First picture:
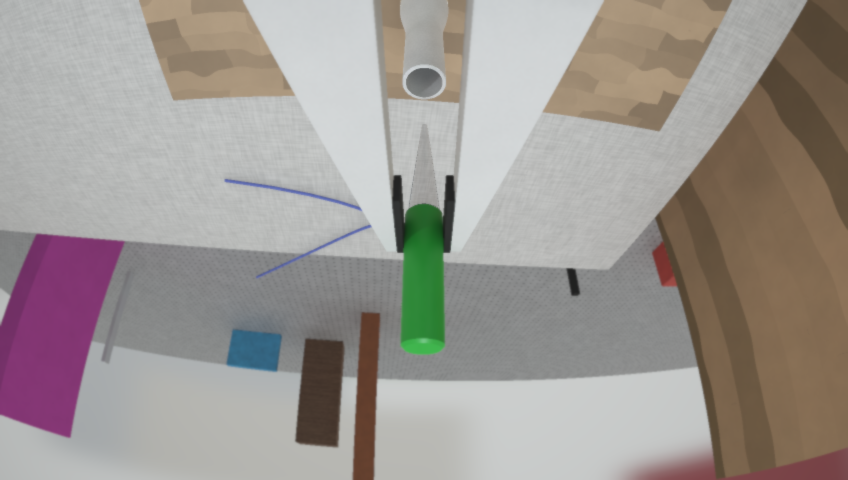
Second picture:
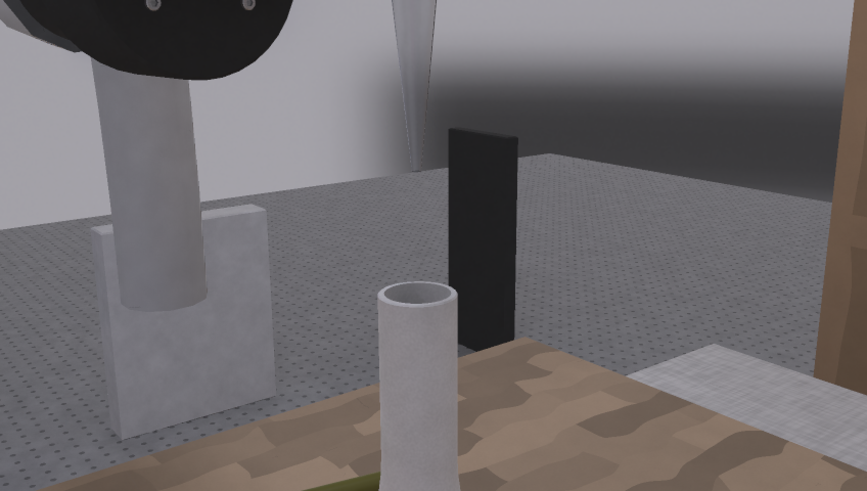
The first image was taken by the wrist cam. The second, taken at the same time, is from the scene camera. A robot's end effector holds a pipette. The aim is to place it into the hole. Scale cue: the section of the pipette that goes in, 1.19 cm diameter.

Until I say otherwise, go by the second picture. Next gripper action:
It's lined up and straight, so push it straight in.
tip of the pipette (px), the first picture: (424,126)
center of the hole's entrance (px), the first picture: (424,82)
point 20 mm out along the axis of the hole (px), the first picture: (424,108)
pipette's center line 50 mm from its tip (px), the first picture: (423,221)
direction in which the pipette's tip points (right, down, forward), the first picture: [0.01, -0.84, 0.55]
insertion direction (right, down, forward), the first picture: [0.00, -0.84, 0.55]
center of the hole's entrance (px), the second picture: (417,292)
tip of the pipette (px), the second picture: (416,171)
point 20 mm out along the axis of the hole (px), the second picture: (416,218)
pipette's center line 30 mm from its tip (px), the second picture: (414,50)
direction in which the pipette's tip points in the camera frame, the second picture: [0.01, 0.97, 0.26]
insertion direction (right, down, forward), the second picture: [0.00, 0.97, 0.25]
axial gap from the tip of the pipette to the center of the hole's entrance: 32.3 mm
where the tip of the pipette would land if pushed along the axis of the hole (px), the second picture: (417,292)
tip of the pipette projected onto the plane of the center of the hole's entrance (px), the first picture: (424,82)
